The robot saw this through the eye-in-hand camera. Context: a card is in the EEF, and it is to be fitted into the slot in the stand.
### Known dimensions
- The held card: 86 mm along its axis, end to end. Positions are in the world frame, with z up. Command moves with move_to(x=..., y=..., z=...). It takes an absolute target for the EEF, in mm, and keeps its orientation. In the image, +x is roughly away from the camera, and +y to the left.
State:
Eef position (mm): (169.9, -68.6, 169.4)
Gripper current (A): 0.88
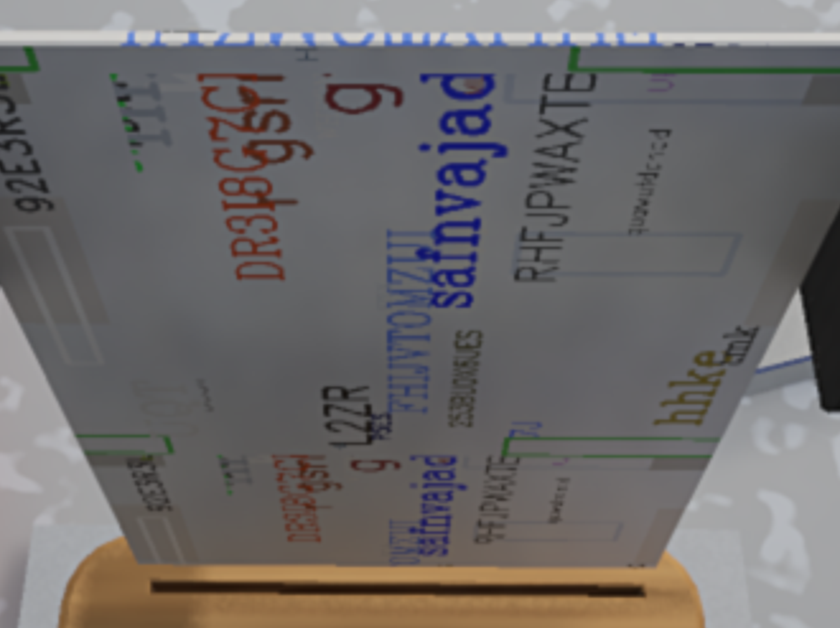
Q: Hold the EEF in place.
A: move_to(x=169.9, y=-68.6, z=169.4)
